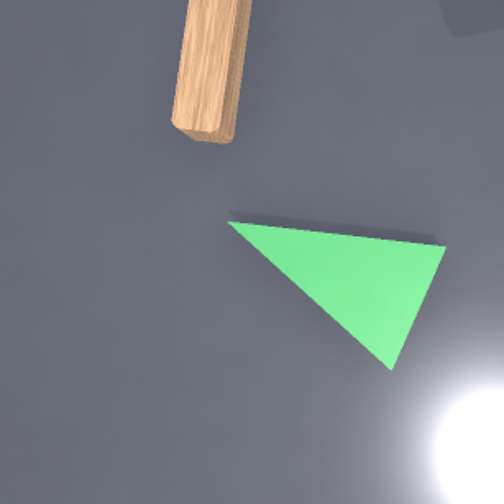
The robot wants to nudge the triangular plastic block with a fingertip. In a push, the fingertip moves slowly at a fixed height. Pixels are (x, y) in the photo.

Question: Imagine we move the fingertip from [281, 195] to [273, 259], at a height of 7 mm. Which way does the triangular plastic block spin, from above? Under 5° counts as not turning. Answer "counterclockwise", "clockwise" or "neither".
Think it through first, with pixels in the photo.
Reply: In the photo, it goes mostly down.
The center of mass is at [356, 279].
The push's line passes left of the center of mass.
Pushing down, left of the center of mass, turns it counterclockwise.
Answer: counterclockwise
